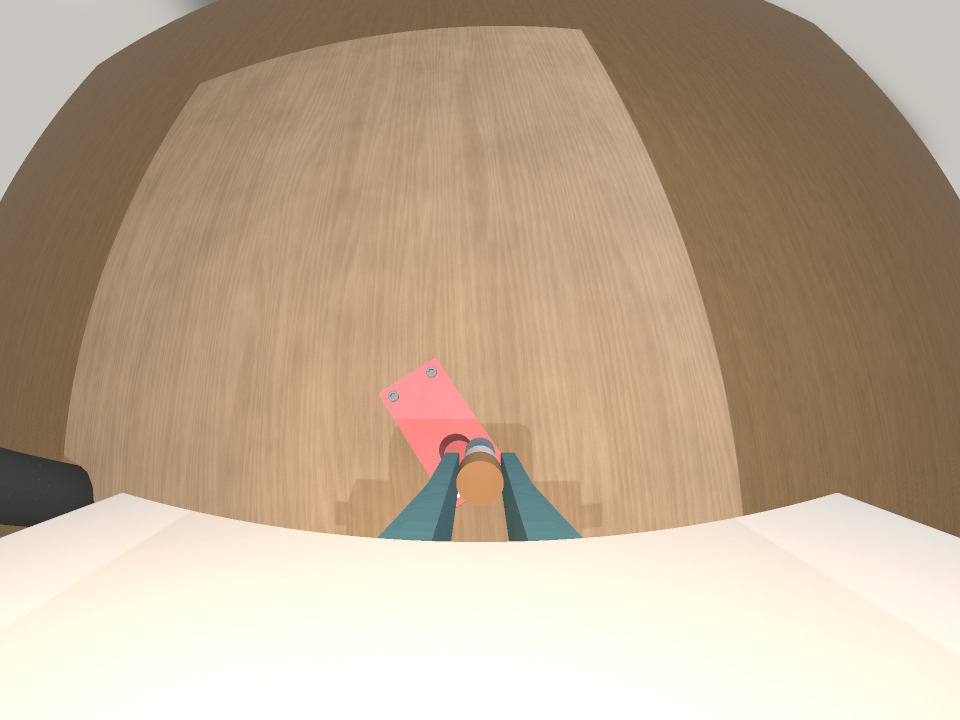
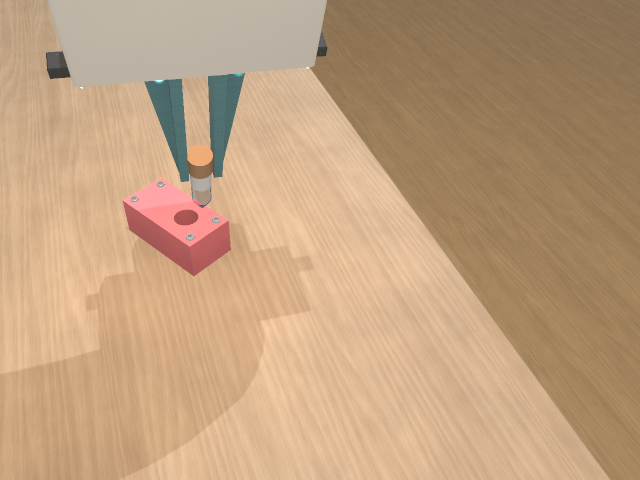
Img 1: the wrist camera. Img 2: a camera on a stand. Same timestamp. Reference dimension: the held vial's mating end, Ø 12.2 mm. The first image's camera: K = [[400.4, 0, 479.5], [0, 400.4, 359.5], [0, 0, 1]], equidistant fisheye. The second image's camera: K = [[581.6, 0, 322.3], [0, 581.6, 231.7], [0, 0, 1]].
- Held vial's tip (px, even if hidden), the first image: (479, 446)
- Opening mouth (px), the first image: (455, 450)
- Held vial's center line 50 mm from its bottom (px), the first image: (479, 479)
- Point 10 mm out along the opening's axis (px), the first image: (454, 447)
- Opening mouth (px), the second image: (186, 217)
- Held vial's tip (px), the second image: (202, 205)
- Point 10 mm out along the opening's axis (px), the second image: (184, 205)
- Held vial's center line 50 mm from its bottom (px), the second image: (199, 160)
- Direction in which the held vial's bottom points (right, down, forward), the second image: [-0.15, 0.48, 0.87]
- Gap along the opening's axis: 6.4 mm
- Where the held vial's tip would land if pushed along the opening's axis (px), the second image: (203, 213)
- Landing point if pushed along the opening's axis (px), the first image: (480, 447)

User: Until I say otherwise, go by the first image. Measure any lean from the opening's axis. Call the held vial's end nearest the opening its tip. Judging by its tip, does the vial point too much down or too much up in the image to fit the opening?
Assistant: up

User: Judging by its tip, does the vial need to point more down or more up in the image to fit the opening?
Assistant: down

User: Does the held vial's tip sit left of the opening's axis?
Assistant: No

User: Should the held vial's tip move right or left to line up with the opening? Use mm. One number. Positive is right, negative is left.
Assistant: -11.1

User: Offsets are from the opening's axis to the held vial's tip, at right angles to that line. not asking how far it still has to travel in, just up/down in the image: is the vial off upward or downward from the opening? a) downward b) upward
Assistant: b

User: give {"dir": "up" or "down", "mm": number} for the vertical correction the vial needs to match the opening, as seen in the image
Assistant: {"dir": "down", "mm": 1.2}

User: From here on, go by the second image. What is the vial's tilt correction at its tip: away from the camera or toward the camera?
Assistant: The tip needs 19° toward the camera.
